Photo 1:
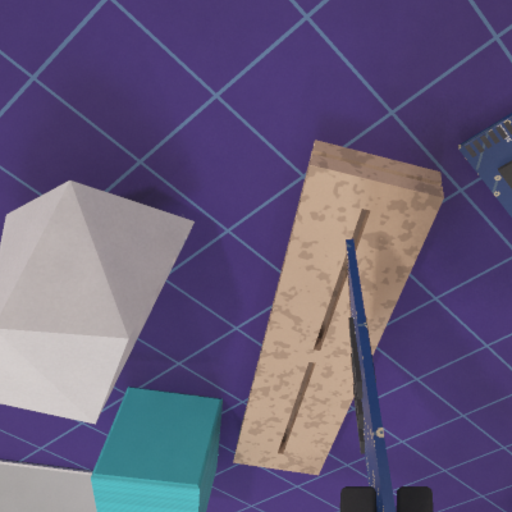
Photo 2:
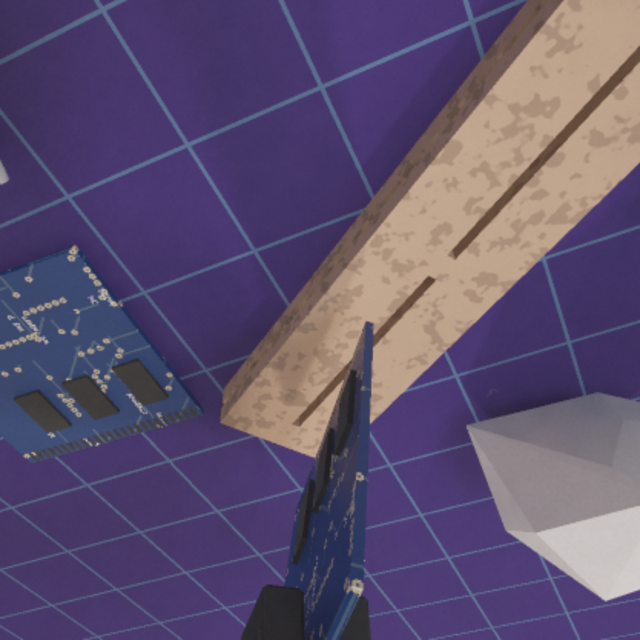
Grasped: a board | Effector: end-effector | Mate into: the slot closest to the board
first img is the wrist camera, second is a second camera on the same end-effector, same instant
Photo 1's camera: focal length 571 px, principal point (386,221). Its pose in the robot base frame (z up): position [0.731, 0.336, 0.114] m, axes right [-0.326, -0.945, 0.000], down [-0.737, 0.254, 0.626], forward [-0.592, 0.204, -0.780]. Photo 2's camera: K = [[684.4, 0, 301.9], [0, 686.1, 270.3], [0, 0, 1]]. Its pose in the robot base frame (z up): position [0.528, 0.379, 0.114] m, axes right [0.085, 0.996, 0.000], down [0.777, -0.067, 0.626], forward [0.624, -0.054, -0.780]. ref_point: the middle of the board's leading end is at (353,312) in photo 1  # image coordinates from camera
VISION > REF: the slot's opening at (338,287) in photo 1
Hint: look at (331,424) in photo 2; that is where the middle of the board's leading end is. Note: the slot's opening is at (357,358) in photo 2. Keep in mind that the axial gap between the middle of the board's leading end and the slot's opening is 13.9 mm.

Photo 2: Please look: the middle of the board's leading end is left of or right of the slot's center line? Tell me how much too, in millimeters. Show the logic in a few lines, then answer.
Leading end at (331,424), slot at (357,358)
Gap along the axis ≈ 13.9 mm
Pushed straight in, it lands at (329,373)
Its miss has a component of 28.7 px left
Scale that way ≈ 4.59 px/mm
Offset = 28.7 / 4.59 = 6.3 mm
Answer: Left, 6.3 mm
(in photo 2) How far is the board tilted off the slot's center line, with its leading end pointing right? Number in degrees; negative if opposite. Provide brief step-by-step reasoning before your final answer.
Leading end at (331,424)
30 mm back along its center line: (317,544)
If it were straight, that would be at (337,565)
The difference has a component of 17.6 px left
At about 5.94 px/mm, that's 17.6 / 5.94 = 3.0 mm
Its rear end leans asin(3.0 / 30) = 6° that way, so its leading end points right
Answer: 6
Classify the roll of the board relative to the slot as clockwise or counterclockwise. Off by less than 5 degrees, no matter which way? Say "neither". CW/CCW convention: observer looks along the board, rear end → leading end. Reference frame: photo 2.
Counterclockwise
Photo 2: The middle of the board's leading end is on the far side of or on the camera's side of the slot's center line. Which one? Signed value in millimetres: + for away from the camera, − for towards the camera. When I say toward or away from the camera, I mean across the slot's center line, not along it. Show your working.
Photo 2: leading end at (331,424), slot at (357,358)
Photo 1: leading end at (353,312), slot at (338,287)
Let g be the gap along the axis, d the offset away from photo 2's camera, and s the offset to the right in photo 2
s ≈ -6.3 mm
In photo 2 it looks 12.7 mm out along the axis: 0.72 g + 0.69 d + 0.02 s = 12.7
In photo 1 it looks 5.5 mm out along the axis: 0.71 g - 0.63 d + 0.3 s = 5.5
Solving: g = 14.0 mm, d = 4.0 mm
Answer: 4.0
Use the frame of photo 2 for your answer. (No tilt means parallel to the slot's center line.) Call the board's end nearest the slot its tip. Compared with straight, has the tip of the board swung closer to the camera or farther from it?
farther
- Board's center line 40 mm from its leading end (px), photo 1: (378,494)
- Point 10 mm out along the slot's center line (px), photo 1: (336,317)
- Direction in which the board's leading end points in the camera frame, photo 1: [-0.15, -0.73, 0.67]
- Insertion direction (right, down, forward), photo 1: [0.00, -0.63, 0.78]
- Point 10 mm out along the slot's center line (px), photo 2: (360,394)
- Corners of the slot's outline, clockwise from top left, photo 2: (427,276), (436,280), (299,426), (292,423)
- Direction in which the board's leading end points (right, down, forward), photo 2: [0.11, -0.47, 0.87]
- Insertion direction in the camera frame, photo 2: [0.00, -0.63, 0.78]
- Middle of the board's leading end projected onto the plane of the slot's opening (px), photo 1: (356,270)
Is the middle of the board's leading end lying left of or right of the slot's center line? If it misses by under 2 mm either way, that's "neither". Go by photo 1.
Right
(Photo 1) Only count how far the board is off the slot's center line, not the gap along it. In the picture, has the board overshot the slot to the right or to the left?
It has overshot to the right.
